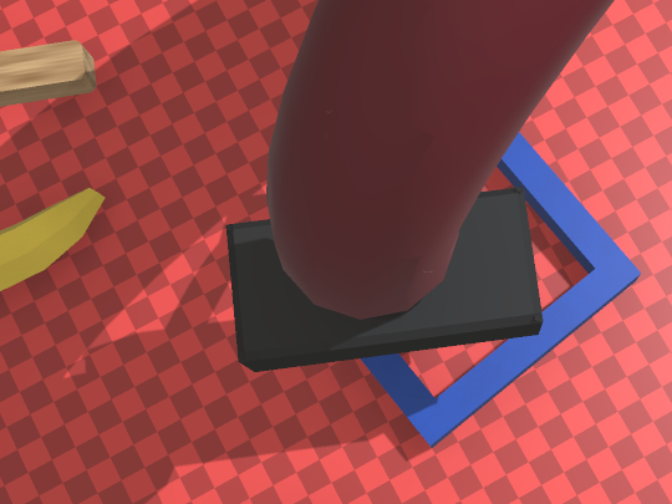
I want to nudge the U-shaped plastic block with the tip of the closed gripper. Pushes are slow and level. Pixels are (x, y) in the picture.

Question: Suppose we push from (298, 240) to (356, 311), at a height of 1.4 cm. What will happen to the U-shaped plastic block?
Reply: It slides, and turns counterclockwise by about 15° (seen from above).

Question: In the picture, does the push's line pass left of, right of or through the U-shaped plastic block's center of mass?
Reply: Left of it

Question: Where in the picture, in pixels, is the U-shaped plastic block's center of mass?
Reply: (490, 305)

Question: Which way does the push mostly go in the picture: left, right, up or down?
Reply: down
